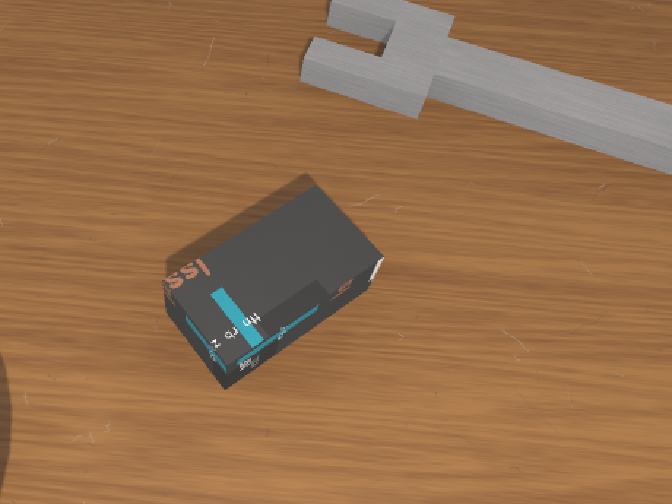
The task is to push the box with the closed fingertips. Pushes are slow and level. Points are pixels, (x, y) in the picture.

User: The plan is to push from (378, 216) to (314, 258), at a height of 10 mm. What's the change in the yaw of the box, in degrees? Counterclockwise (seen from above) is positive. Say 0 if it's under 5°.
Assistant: 0
